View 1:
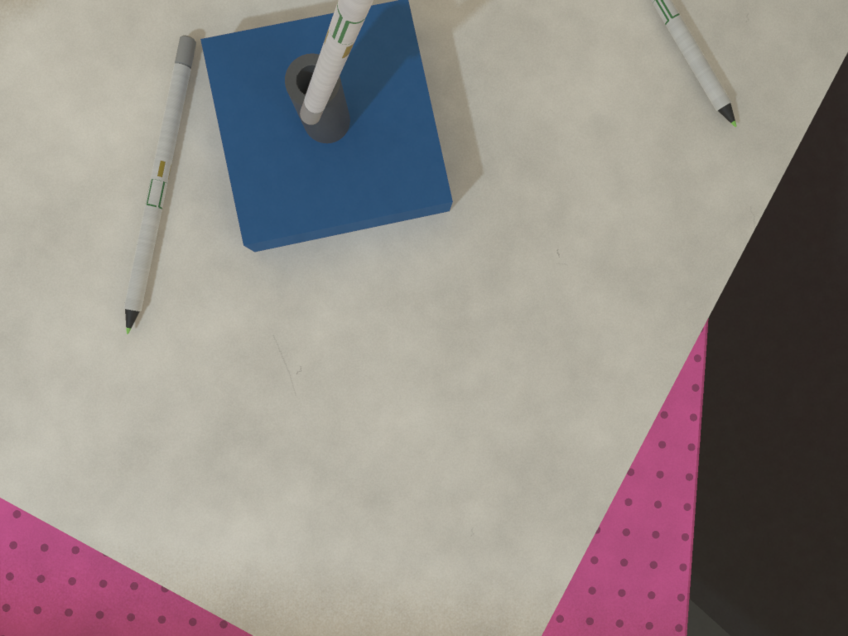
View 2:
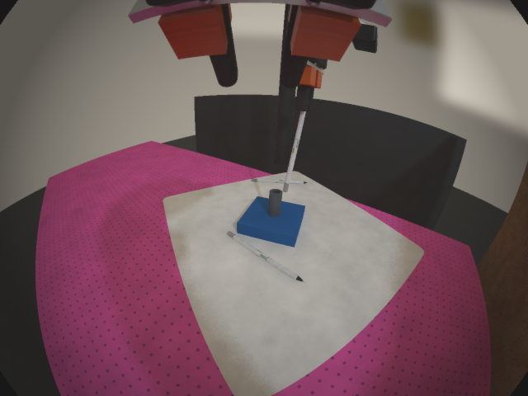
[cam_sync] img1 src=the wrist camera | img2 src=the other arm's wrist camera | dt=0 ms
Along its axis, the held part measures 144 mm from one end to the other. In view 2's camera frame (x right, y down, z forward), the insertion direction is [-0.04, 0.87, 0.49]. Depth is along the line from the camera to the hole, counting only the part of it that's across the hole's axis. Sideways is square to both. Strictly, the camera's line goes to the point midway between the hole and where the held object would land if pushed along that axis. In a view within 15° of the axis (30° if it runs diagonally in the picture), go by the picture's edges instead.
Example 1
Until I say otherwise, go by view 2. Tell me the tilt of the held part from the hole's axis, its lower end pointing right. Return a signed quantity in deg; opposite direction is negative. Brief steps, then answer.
Lower end at (284, 191)
50 mm back along its center line: (292, 160)
If it were straight, that would be at (287, 161)
The difference has a component of 4.6 px right
At about 0.67 px/mm, that's 4.6 / 0.67 = 6.9 mm
Its tail end leans asin(6.9 / 50) = 8° that way, so its lower end points left
Answer: -8

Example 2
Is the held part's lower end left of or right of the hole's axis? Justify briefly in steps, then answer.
Lower end at (284, 191), hole at (275, 191)
Gap along the axis ≈ 4.8 mm
Pushed straight in, it lands at (284, 194)
Its miss has a component of 8.8 px right
Scale that way ≈ 0.63 px/mm
Offset = 8.8 / 0.63 = 14.0 mm
Answer: Right

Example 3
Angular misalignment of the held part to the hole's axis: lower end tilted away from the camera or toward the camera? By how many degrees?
Toward, 14°

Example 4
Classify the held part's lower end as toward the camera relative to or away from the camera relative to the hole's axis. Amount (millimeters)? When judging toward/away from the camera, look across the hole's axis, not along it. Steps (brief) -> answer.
View 2: lower end at (284, 191), hole at (275, 191)
View 1: lower end at (309, 115), hole at (312, 80)
Let g be the gap along the axis, d the offset away from view 2's camera, and s the offset to the right in view 2
s ≈ 14.0 mm
In view 2 it looks 1.2 mm out along the axis: 0.89 g + 0.46 d - 0.01 s = 1.2
In view 1 it looks -5.3 mm across the axis (right is positive): 1.0 d + 0.07 s = -5.3
Solving: g = 4.8 mm, d = -6.3 mm
Answer: Toward, 6.3 mm
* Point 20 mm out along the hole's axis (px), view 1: (303, 56)
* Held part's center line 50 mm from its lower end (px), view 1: (331, 61)
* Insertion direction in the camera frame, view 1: [-0.03, 0.04, 1.00]
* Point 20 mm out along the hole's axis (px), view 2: (276, 180)
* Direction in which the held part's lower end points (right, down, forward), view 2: [-0.21, 0.94, 0.27]
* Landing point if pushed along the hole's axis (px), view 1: (311, 120)

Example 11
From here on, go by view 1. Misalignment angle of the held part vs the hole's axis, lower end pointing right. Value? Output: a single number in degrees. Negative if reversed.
-14

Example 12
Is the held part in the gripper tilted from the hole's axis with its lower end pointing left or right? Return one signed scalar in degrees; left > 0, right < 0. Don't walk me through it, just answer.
14
